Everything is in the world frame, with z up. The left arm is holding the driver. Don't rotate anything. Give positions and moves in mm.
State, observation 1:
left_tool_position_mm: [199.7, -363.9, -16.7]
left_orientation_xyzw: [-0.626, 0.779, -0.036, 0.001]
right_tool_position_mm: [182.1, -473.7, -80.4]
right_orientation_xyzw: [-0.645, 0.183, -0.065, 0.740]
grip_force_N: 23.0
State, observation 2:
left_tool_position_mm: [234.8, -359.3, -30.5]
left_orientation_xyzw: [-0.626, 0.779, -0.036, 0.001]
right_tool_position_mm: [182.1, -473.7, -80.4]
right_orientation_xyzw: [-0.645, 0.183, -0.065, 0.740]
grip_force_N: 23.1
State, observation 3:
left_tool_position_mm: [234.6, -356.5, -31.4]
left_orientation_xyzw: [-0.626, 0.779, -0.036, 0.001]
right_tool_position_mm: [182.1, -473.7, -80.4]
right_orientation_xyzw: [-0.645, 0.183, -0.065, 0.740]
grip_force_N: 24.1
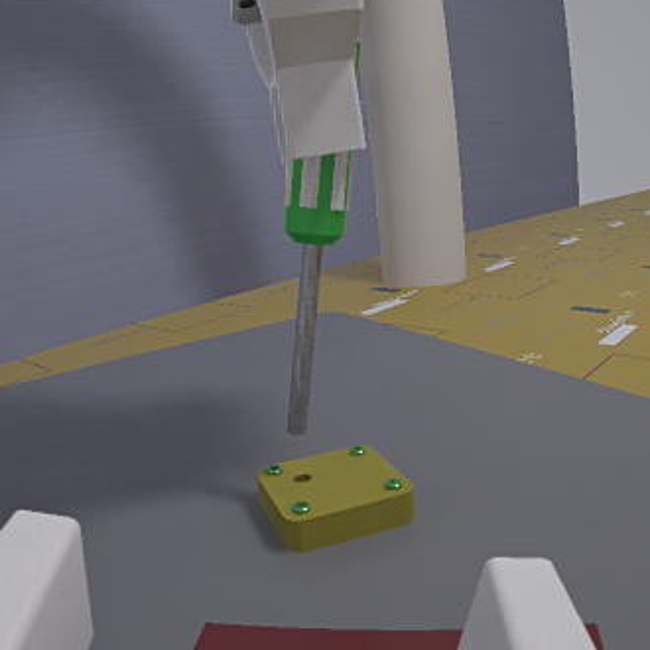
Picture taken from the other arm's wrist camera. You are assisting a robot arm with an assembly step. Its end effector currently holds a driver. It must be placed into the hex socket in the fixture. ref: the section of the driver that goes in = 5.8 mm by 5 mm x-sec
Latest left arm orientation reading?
[-0.626, 0.779, -0.036, 0.001]

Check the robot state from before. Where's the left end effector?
[234.6, -356.5, -31.4]

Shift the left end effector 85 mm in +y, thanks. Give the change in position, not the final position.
[0.0, 85.0, 0.0]
